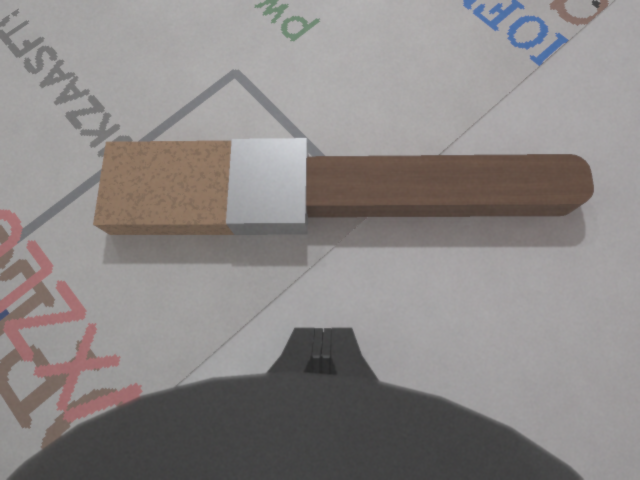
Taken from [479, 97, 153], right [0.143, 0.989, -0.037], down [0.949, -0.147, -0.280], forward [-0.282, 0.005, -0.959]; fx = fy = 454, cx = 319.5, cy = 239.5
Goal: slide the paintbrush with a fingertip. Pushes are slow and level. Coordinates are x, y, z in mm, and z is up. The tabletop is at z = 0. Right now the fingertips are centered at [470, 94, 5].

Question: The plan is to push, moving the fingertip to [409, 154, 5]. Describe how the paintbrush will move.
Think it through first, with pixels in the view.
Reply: The push goes from [323, 343] to [464, 146].
In the view, it goes mostly up.
The center of mass is at [314, 187].
The push's line passes right of the center of mass.
Pushing up, right of the center of mass, turns it counterclockwise.
Answer: It slides, and turns counterclockwise by about 20° (seen from above).
